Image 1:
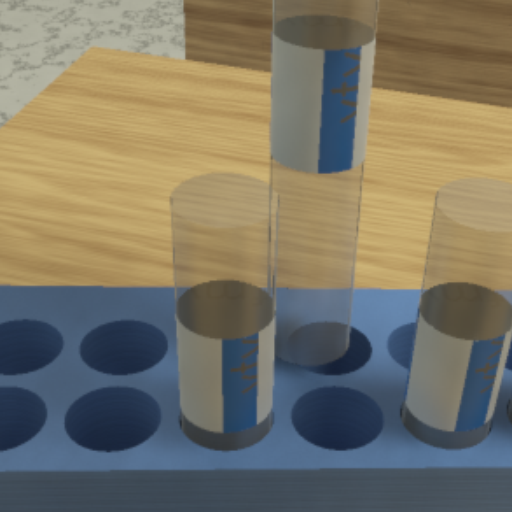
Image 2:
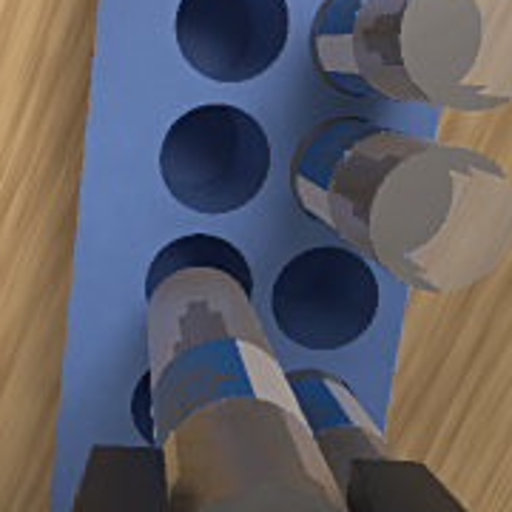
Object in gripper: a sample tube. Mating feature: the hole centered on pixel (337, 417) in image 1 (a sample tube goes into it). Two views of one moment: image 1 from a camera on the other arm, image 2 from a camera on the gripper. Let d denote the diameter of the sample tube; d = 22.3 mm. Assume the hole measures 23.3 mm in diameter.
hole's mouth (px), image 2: [325, 299]
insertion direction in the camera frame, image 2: [0.01, -0.23, 0.97]

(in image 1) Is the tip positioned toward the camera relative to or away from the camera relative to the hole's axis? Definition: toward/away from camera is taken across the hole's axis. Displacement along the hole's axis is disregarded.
away

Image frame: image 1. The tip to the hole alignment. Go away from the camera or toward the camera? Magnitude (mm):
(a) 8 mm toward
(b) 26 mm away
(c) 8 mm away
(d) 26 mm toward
d
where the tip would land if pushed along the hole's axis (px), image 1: [307, 348]
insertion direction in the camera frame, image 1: [-0.06, 0.77, 0.64]
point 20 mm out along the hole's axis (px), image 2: [347, 323]
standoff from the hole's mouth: 2 mm
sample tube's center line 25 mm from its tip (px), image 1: [311, 263]

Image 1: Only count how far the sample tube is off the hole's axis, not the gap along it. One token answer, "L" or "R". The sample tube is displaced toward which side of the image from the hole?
L

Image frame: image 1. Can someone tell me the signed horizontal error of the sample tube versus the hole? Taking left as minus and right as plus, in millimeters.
-9 mm
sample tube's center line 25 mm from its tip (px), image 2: [207, 349]
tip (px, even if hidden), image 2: [198, 316]
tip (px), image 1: [307, 342]
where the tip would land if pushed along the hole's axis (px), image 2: [197, 313]
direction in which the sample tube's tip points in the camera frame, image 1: [-0.05, 0.79, 0.61]

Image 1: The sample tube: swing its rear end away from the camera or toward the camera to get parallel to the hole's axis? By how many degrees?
1.9° toward

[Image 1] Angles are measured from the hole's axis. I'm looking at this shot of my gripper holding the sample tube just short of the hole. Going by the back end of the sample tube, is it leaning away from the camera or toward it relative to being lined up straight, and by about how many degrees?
Away from the camera, 1.9°
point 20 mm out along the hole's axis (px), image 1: [343, 355]

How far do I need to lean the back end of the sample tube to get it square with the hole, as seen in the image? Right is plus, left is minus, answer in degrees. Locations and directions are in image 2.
1.9°

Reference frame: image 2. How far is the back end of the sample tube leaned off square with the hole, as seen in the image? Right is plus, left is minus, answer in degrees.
-1.9°
